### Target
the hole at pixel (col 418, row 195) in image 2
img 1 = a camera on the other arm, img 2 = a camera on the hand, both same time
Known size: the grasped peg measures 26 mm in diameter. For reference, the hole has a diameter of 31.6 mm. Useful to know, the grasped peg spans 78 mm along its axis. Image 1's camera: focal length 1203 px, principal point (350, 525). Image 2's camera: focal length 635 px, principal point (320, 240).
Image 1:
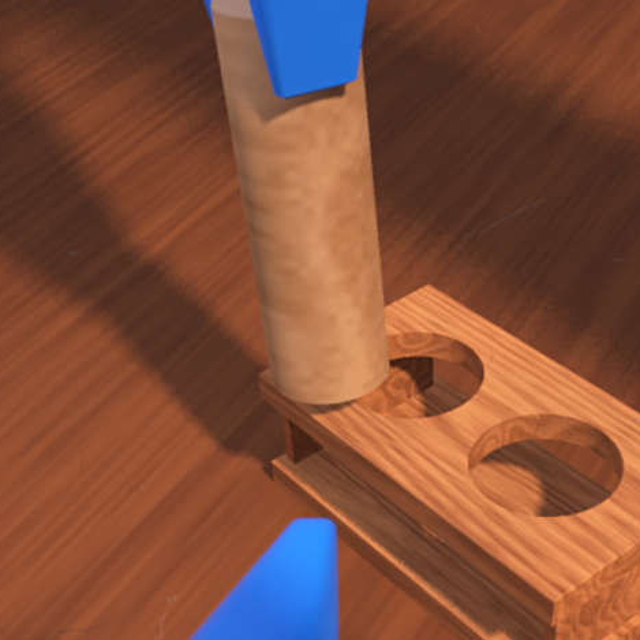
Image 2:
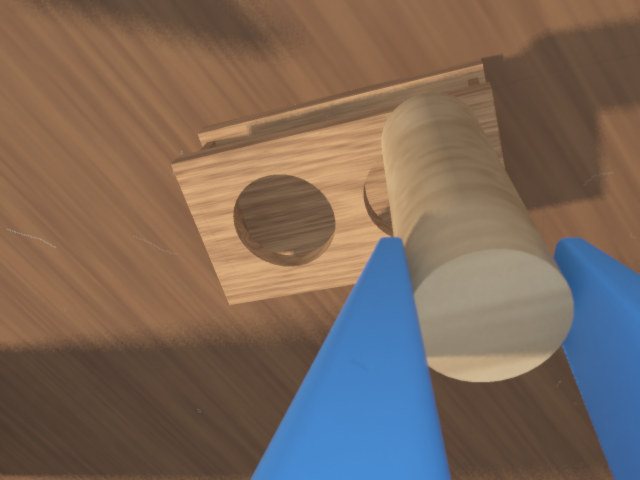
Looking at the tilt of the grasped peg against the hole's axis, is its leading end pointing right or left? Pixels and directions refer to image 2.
left
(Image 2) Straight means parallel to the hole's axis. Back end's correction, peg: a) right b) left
b
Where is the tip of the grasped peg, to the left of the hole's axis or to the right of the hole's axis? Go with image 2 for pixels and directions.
right
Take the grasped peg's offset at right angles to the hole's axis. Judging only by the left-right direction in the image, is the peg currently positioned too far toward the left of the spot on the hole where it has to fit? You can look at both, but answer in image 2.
No
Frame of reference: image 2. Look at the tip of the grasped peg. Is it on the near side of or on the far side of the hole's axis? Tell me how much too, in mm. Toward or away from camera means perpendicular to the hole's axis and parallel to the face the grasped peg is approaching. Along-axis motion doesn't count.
near side, 18.7 mm
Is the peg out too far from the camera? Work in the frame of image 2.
No
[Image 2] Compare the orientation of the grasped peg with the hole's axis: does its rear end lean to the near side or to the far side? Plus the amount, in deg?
far side, 1.2 deg
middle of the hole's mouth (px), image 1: (413, 373)
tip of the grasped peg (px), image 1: (330, 370)
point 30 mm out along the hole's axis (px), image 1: (409, 257)
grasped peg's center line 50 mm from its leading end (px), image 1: (302, 148)
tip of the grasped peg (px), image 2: (430, 140)
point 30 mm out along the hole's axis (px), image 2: (418, 246)
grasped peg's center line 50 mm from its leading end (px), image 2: (460, 232)
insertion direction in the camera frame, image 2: [0.13, -0.48, 0.86]
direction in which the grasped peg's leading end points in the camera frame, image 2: [0.03, -0.50, 0.87]
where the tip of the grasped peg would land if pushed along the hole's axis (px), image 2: (430, 132)
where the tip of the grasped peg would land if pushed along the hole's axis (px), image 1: (332, 393)
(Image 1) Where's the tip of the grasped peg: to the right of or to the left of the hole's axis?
left
